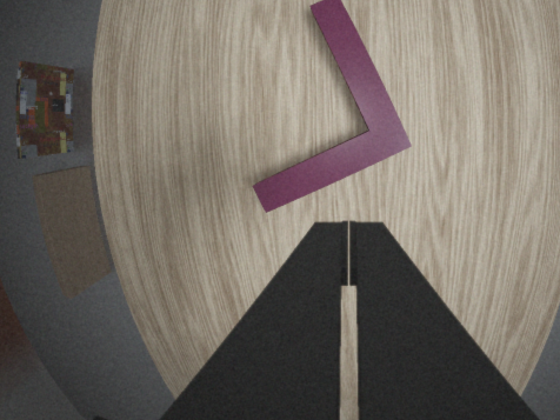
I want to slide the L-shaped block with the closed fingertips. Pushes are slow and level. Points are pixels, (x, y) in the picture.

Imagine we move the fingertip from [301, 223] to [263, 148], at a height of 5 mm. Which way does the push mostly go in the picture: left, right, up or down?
up

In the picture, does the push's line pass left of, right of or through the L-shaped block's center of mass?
Left of it

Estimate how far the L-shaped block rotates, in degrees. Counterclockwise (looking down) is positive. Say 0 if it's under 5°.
-28
